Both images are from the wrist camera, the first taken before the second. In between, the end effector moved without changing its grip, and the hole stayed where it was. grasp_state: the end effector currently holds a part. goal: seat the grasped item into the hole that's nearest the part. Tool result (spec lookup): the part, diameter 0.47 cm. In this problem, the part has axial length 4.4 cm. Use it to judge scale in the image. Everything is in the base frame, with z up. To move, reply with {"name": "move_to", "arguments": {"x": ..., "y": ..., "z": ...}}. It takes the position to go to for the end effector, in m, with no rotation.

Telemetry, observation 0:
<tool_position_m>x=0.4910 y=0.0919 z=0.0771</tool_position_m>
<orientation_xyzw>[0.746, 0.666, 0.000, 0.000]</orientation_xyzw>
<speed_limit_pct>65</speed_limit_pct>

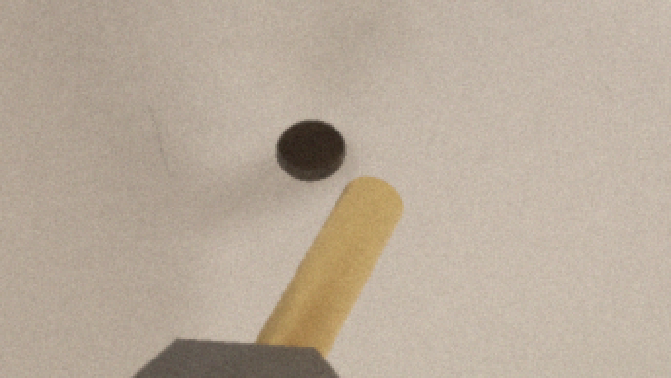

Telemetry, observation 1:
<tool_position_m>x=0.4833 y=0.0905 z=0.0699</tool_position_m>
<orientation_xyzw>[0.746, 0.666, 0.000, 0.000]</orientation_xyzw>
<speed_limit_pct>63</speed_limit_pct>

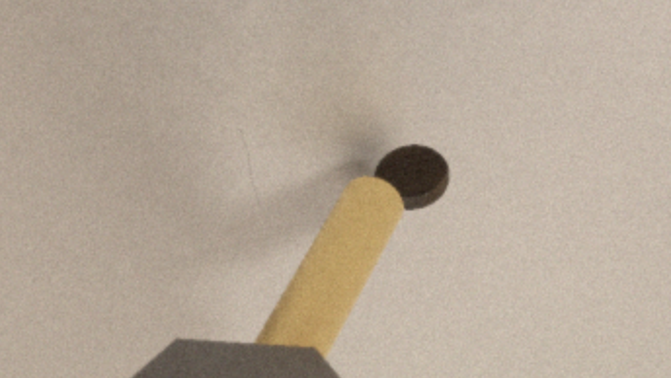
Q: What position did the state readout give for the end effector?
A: x=0.4833 y=0.0905 z=0.0699
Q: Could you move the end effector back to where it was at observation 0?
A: {"name": "move_to", "arguments": {"x": 0.4910, "y": 0.0919, "z": 0.0771}}
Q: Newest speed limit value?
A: 63%
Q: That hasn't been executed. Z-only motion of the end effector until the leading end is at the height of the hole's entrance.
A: {"name": "move_to", "arguments": {"x": 0.4833, "y": 0.0905, "z": 0.0667}}
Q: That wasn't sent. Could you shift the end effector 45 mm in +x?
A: {"name": "move_to", "arguments": {"x": 0.5283, "y": 0.0905, "z": 0.0699}}
